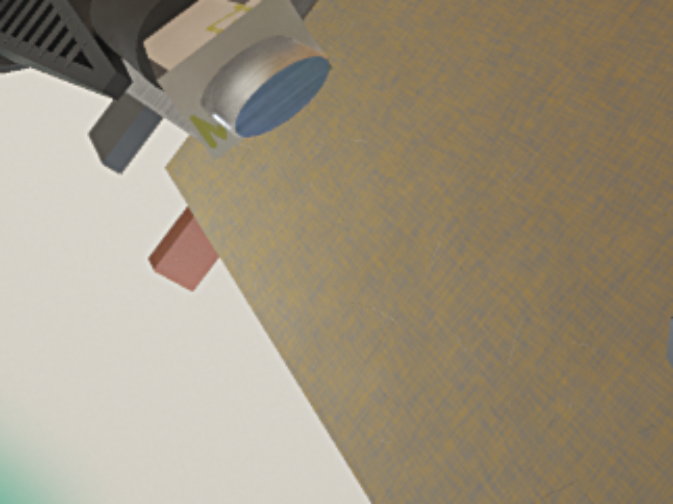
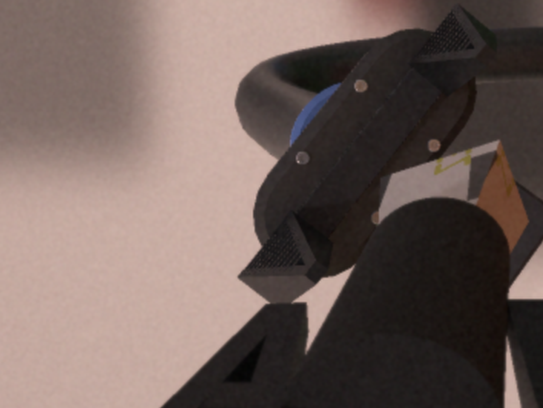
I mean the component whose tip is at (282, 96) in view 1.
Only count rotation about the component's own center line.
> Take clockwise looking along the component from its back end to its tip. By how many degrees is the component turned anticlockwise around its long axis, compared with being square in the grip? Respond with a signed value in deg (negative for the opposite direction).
19
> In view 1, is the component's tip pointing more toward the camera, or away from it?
Toward
